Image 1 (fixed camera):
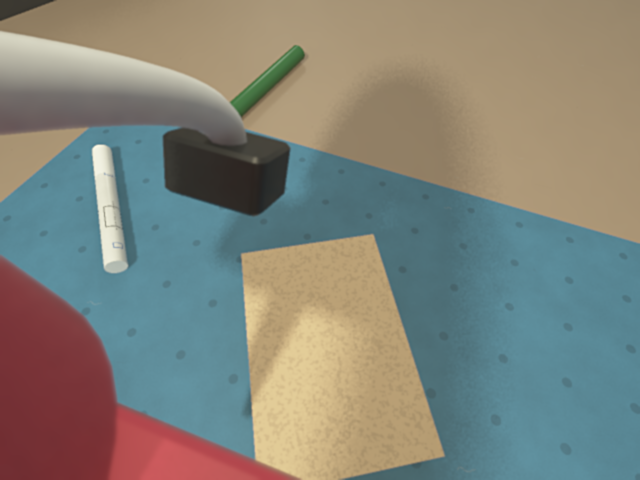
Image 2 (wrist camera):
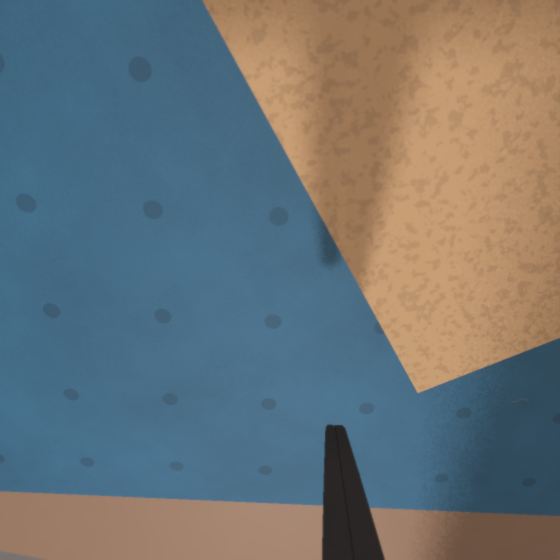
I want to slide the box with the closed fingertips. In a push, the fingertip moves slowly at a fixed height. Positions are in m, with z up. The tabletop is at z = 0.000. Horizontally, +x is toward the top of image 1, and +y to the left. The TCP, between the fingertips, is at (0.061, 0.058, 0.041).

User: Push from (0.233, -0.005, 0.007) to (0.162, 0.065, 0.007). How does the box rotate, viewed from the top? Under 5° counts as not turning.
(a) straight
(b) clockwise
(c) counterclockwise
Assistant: c
